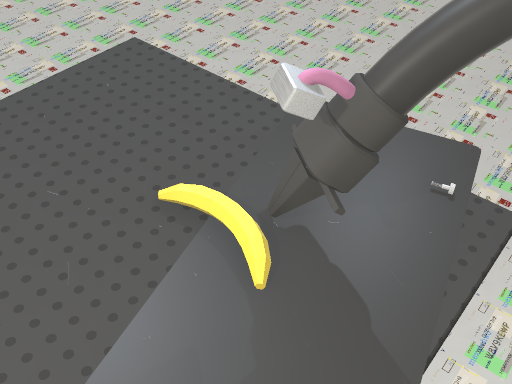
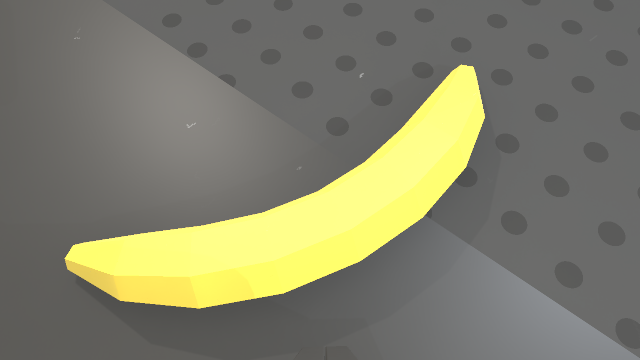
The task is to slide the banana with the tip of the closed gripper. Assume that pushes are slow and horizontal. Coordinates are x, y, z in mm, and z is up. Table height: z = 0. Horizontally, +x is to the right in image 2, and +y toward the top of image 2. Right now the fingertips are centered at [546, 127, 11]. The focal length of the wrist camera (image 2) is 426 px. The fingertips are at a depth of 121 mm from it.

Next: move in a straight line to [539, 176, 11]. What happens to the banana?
It slides, and turns clockwise by about 15° (seen from above).

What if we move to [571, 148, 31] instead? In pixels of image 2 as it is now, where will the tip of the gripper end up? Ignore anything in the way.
[419, 263]

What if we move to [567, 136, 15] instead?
[397, 320]
